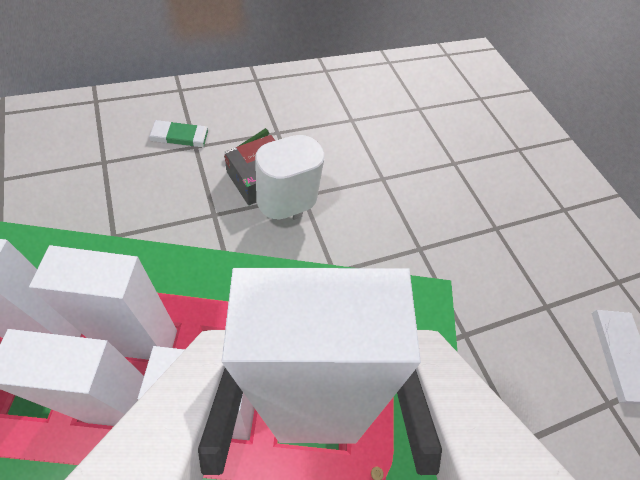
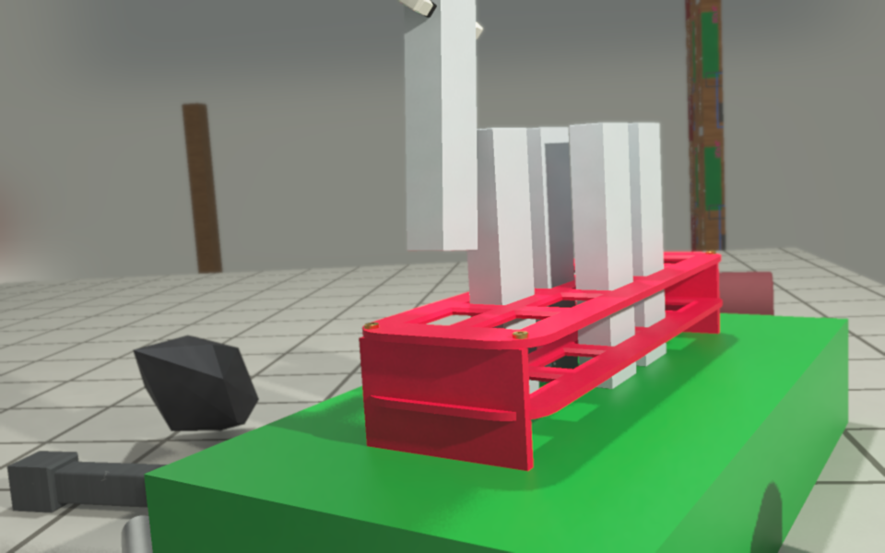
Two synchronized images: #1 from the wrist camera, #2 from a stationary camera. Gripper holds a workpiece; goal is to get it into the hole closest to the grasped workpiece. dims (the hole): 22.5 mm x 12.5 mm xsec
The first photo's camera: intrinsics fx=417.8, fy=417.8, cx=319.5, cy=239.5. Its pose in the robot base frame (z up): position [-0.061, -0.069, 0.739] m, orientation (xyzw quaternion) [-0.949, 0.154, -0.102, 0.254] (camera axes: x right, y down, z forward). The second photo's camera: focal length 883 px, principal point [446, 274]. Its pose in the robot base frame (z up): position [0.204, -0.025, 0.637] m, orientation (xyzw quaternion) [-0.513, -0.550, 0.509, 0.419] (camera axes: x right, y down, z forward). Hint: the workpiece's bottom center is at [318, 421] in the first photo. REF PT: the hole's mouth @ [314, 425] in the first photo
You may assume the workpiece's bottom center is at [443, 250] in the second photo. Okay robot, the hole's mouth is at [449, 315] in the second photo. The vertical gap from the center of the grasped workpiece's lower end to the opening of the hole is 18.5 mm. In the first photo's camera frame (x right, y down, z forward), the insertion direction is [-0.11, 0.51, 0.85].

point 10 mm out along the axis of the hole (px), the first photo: [317, 421]
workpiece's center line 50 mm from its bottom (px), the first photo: [319, 381]
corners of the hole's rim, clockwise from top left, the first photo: [282, 401], [349, 409], [347, 450], [277, 443]
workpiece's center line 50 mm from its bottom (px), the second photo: [441, 71]
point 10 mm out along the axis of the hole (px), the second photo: [447, 280]
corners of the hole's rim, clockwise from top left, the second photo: [409, 322], [452, 307], [488, 309], [447, 324]
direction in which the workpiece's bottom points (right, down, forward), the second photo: [0.01, 1.00, 0.04]
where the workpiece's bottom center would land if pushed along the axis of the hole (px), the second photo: [447, 315]
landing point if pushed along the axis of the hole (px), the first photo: [311, 429]
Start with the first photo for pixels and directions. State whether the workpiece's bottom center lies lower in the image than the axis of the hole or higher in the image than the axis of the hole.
lower
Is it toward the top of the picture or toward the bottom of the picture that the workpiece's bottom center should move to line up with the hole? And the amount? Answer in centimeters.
up, 0.1 cm
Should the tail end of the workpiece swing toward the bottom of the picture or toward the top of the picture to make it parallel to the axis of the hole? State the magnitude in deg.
0 deg
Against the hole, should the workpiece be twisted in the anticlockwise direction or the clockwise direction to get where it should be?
clockwise
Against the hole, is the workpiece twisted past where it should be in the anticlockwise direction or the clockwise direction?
anticlockwise
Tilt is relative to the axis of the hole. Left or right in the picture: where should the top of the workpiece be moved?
Right
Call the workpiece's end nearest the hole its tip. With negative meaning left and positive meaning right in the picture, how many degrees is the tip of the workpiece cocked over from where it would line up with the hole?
6°
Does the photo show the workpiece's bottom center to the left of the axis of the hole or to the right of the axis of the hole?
left
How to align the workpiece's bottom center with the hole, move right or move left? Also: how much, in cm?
right, 0.1 cm
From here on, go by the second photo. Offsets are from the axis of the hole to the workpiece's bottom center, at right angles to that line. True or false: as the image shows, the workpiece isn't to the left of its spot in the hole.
False
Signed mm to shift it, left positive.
-1 mm
